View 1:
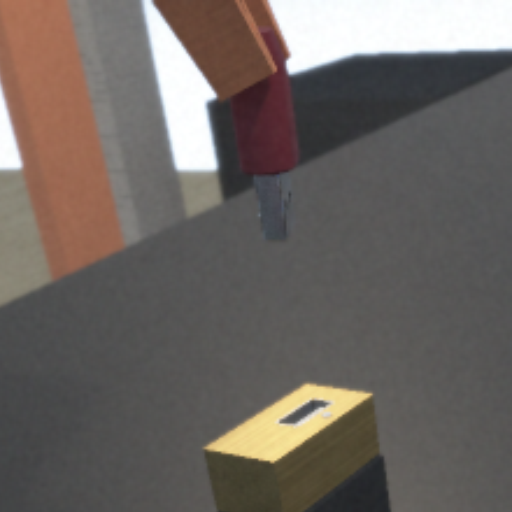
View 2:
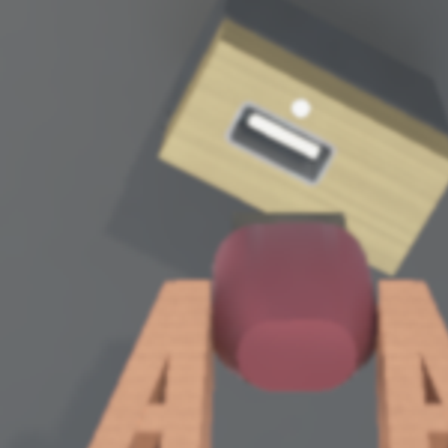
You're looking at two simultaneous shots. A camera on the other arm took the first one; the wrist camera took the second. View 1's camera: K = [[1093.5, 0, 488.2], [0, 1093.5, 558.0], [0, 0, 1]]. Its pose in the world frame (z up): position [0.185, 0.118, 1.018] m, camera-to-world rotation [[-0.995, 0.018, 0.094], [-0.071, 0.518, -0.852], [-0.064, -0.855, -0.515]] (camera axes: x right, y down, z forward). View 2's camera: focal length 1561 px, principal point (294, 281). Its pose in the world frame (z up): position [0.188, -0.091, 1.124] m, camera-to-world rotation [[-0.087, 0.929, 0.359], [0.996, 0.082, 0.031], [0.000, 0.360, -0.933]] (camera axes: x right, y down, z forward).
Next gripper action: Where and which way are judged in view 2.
Roll the held USB drive 28° clockwise, as seen from its rear end. Move the held USB drive 1 mm left and 1 mm farther from the camera. Then guide it straight in.
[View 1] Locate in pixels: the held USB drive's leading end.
(280, 232)
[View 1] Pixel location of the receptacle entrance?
(305, 412)
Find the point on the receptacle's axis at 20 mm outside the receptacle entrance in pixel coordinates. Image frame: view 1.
(289, 318)
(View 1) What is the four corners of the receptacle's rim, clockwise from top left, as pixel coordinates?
(276, 422), (312, 399), (333, 402), (297, 426)
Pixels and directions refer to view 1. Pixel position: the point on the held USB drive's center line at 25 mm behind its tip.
(260, 89)
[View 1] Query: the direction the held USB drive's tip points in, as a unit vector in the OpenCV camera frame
[0.04, 0.84, 0.54]
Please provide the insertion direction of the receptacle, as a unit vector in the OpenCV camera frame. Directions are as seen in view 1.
[0.06, 0.85, 0.51]
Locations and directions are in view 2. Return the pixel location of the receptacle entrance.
(280, 143)
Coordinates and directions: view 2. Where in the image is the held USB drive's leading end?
(288, 231)
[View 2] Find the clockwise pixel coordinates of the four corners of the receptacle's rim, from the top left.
(246, 103), (334, 149), (314, 183), (227, 138)
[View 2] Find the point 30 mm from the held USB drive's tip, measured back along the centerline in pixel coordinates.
(295, 336)
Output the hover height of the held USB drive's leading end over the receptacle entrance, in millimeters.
37 mm
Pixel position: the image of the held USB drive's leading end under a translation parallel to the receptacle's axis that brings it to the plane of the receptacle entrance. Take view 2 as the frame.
(289, 135)
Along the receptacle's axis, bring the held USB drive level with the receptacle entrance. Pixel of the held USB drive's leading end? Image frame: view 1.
(309, 414)
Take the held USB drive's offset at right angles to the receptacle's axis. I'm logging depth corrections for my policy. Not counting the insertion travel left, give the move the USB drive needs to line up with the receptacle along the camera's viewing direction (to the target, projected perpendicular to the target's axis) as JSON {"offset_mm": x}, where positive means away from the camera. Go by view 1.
{"offset_mm": 1}
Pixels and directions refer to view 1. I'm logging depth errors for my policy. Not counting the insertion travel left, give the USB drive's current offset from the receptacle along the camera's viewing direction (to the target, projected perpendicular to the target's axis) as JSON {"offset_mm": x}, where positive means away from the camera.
{"offset_mm": -1}
